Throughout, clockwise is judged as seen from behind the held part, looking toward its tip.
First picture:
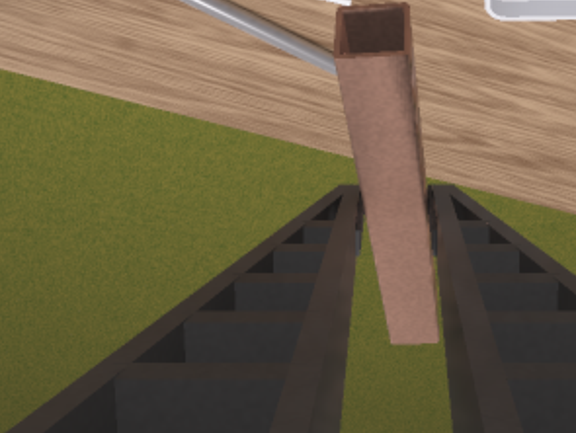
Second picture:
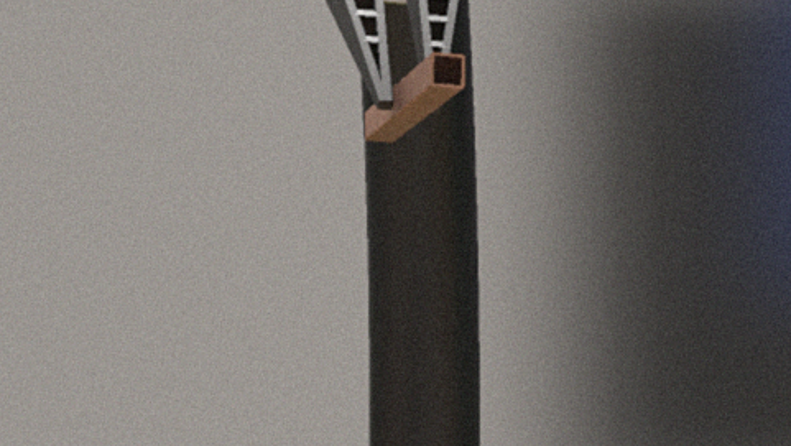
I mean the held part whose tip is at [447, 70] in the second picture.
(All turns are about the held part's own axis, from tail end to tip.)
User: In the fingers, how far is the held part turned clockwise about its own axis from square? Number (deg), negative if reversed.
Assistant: 0
